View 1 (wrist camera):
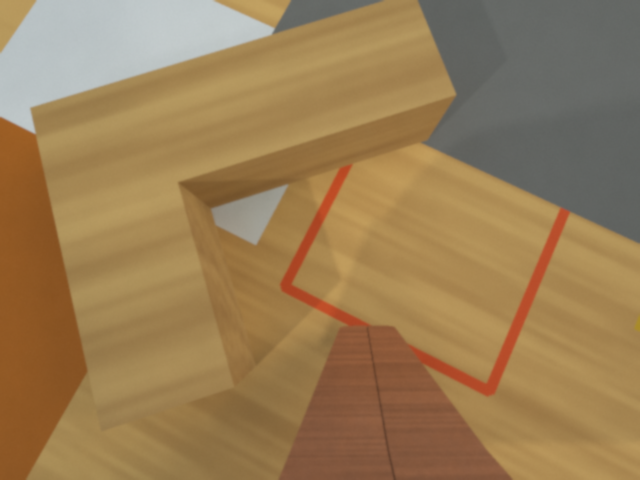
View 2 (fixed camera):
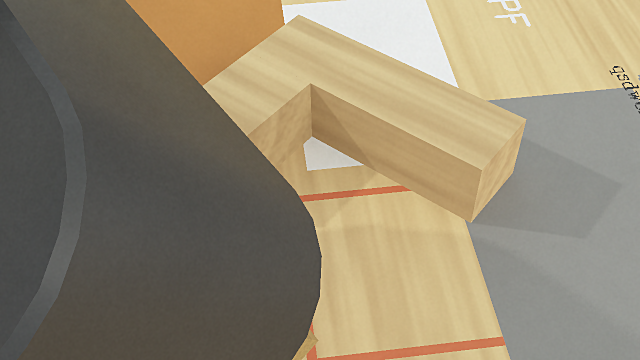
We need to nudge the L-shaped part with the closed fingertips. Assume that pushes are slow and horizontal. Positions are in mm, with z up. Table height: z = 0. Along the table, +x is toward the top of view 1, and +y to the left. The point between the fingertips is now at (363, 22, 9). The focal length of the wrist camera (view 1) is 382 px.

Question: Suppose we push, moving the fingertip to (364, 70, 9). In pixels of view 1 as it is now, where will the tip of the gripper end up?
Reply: (171, 325)

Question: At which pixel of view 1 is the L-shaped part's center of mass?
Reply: (225, 180)

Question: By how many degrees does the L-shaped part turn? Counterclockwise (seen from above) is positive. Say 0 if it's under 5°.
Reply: -26

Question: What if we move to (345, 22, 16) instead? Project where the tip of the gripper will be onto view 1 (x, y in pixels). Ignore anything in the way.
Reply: (371, 415)

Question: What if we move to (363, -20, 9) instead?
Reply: (537, 331)
